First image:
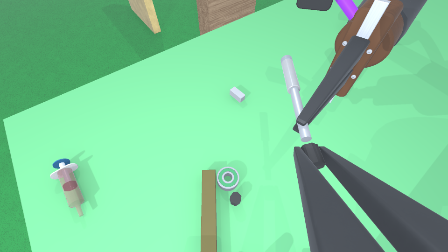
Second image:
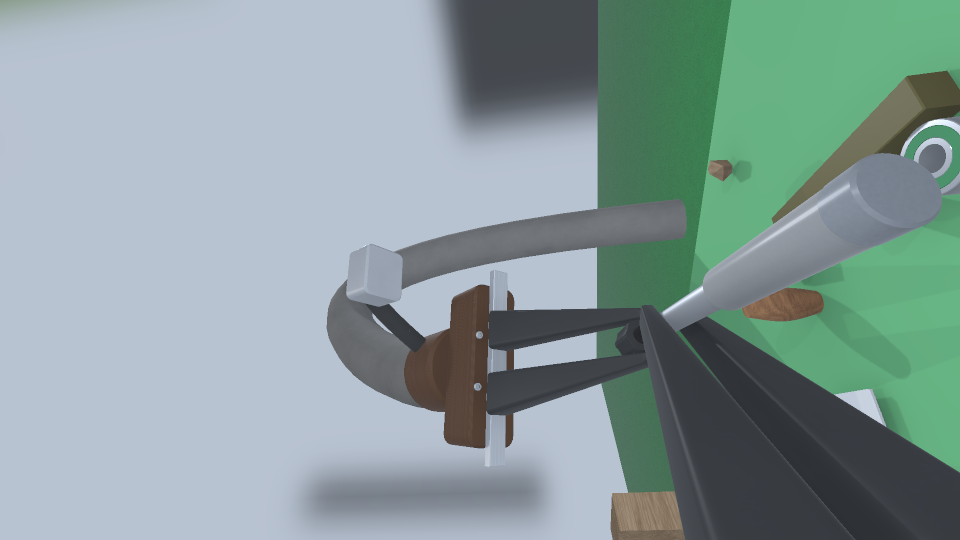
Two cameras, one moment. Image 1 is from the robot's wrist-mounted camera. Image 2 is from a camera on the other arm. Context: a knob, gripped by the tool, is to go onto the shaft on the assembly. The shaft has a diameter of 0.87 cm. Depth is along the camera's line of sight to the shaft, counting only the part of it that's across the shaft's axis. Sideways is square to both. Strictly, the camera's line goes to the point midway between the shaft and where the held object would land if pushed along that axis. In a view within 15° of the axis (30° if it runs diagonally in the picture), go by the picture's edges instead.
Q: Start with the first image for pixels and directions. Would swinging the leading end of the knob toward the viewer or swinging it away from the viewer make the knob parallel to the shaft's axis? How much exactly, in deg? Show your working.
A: Leading end at [308, 147]
10 mm back along its center line: [312, 158]
If it were straight, that would be at [311, 158]
The difference has a component of 0.0 px toward the viewer
At about 0.56 px/mm, that's 0.0 / 0.56 = 0.0 mm
Its rear end leans asin(0.0 / 10) = 0° that way
So: 0 deg
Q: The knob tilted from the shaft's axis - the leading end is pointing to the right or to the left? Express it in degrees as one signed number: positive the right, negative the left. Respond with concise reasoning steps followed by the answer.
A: Leading end at [308, 147]
10 mm back along its center line: [312, 158]
If it were straight, that would be at [311, 158]
The difference has a component of 1.2 px to the right
At about 1.34 px/mm, that's 1.2 / 1.34 = 0.9 mm
Its rear end leans asin(0.9 / 10) = 5° that way, so its leading end points to the left
So: -5
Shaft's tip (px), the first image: [306, 139]
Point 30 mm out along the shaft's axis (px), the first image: [314, 171]
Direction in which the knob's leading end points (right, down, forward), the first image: [-0.05, -0.78, 0.62]
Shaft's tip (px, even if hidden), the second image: [652, 331]
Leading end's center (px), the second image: [643, 334]
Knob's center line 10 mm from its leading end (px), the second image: [636, 339]
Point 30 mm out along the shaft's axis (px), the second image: [632, 343]
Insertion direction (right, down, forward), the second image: [-0.05, -0.32, -0.95]
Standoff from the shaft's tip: 8.9 mm
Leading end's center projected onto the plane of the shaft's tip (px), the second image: [650, 330]
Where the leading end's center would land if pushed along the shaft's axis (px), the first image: [306, 138]
